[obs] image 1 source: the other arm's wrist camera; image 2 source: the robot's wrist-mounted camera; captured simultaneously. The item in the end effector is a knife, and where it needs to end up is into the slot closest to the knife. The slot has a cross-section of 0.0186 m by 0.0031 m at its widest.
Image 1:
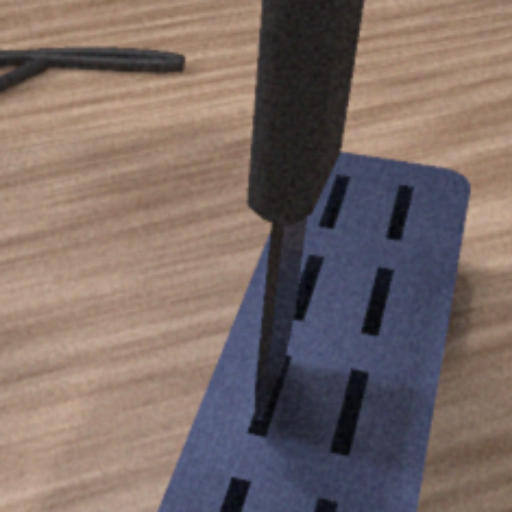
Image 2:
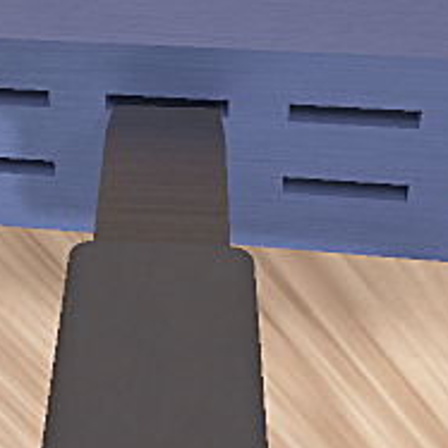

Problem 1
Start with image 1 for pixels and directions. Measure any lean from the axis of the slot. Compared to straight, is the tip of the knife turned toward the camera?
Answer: Yes
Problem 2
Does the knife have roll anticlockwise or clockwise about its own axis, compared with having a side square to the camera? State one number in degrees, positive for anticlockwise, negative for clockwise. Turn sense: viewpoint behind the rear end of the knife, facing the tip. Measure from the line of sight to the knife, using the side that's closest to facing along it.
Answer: -11
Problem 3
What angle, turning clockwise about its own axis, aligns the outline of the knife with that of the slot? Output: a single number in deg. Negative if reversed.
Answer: -2
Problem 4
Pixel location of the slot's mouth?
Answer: (270, 393)
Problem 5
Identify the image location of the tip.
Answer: (270, 388)
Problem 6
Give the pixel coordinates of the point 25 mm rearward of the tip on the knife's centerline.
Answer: (286, 257)
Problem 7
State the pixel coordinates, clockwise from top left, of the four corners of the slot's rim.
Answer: (274, 352), (292, 356), (265, 437), (246, 433)
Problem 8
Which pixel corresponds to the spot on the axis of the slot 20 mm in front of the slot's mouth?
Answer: (279, 300)
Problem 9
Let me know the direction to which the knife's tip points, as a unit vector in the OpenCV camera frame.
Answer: [-0.02, 0.71, 0.71]
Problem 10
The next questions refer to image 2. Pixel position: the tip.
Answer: (165, 109)
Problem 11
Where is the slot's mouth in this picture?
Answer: (166, 105)
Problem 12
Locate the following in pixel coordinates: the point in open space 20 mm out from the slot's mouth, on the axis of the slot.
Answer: (148, 181)
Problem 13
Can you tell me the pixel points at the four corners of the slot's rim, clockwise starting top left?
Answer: (105, 93), (228, 100), (228, 118), (106, 111)
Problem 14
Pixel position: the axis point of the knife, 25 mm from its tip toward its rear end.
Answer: (162, 208)
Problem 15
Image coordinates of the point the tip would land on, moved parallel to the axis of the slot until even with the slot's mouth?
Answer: (166, 105)
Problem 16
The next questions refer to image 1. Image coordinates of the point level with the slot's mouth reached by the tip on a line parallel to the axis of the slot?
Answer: (270, 392)
